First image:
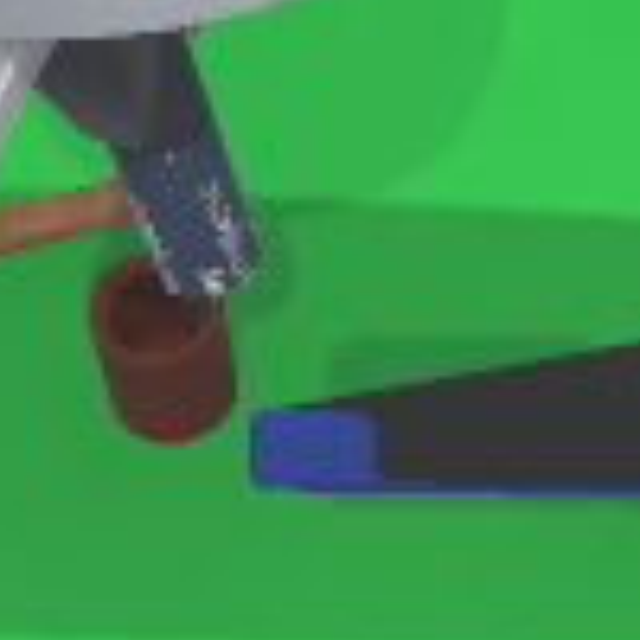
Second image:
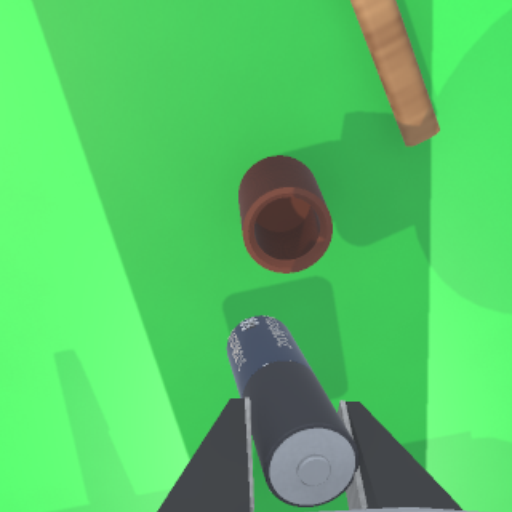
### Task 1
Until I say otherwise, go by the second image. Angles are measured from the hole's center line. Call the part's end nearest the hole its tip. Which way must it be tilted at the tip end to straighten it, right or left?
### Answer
right
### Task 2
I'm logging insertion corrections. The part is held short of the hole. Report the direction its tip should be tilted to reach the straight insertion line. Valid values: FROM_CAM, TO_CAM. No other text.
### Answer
TO_CAM
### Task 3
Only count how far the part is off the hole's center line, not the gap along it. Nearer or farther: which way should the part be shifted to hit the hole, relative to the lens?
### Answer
Nearer
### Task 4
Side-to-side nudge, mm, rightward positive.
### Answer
11.0 mm
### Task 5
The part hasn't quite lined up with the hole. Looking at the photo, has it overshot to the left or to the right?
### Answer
It has overshot to the left.
